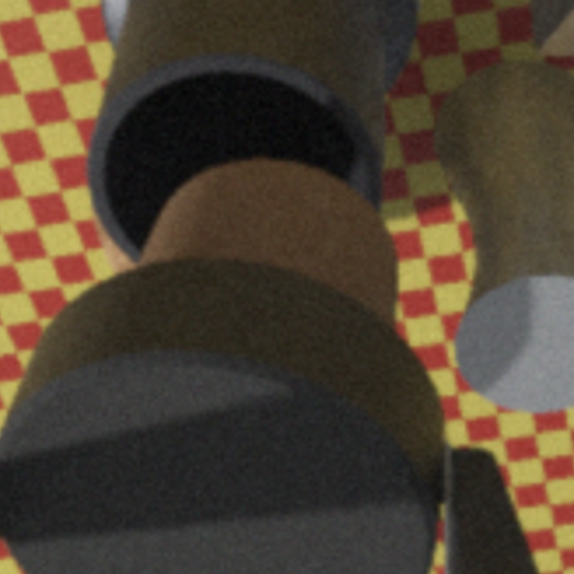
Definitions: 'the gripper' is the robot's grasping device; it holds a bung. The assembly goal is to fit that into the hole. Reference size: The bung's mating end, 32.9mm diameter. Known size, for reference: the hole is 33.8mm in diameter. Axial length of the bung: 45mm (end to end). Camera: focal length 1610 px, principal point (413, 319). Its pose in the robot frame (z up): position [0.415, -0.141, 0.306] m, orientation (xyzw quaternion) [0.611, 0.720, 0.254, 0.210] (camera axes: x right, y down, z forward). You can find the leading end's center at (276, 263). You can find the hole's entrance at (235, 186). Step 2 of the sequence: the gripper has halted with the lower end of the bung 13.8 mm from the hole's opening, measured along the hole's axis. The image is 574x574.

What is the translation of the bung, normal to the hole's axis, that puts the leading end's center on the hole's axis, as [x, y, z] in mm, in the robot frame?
[-1.1, -6.3, 0.0]

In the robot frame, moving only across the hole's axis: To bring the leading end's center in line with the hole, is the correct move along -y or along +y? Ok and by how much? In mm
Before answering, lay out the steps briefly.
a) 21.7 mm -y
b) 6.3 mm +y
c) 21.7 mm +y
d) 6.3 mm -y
Move right ≈ -6.3 mm, along [-0.01, 1.00, 0.00]
Move to the far side ≈ -1.2 mm, along [1.00, 0.01, 0.00]
y: -6.3 × 1.0 + -1.2 × 0.01 = -6.3 mm
Answer: d

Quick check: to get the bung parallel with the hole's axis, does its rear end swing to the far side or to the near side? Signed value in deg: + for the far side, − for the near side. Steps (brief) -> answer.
If it were straight, the bung would be seen about 37° from end-on
It's seen about 38° from end-on
Its rear end leans 38 - 37 = 1° to the far side, so its leading end points to the near side
Answer: -1

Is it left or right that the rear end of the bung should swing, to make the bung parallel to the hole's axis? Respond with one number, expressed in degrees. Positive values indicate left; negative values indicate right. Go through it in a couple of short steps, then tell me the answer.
Leading end at (276, 263)
30 mm back along its center line: (235, 430)
If it were straight, that would be at (260, 428)
The difference has a component of 24.8 px left
At about 9.29 px/mm, that's 24.8 / 9.29 = 2.7 mm
Its rear end leans asin(2.7 / 30) = 5° that way, so its leading end points right
Answer: -5

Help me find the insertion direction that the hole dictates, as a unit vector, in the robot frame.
[0.00, 0.00, -1.00]
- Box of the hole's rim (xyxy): [103, 71, 366, 290]
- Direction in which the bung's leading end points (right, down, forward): [0.08, -0.63, 0.77]
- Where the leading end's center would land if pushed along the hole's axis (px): (282, 200)
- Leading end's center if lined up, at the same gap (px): (226, 249)
